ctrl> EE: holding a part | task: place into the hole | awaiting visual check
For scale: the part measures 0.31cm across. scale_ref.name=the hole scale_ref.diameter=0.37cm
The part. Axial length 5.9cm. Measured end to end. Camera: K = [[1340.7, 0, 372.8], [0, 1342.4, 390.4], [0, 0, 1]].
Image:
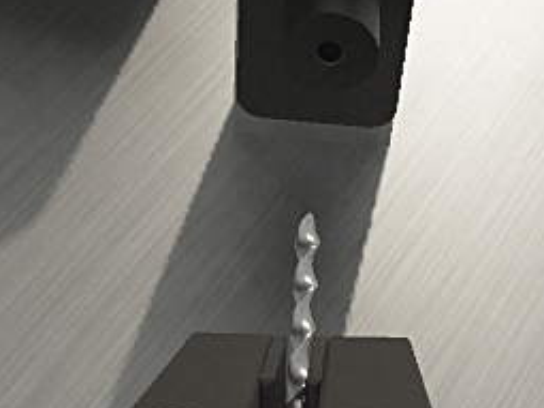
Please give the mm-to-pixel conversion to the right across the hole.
6.8
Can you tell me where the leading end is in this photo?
(308, 221)
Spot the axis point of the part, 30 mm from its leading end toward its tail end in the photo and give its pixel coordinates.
(299, 391)
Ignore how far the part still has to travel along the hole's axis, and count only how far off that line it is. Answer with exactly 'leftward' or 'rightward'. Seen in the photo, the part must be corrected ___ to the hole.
rightward
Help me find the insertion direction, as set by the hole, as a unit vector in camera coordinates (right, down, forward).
[0.02, -0.81, 0.59]
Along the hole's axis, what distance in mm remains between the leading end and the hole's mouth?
35 mm
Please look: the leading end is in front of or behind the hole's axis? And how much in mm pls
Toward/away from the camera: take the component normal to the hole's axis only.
In front, 1 mm
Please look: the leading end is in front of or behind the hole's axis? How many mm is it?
In front, 1 mm
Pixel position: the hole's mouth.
(329, 53)
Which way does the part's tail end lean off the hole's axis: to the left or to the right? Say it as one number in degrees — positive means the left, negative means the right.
-0.3
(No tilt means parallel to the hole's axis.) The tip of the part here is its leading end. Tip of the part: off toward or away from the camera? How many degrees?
Away, 5.8°
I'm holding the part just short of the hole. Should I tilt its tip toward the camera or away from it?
Toward the camera.
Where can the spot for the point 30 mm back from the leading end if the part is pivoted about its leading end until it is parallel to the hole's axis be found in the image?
(296, 407)
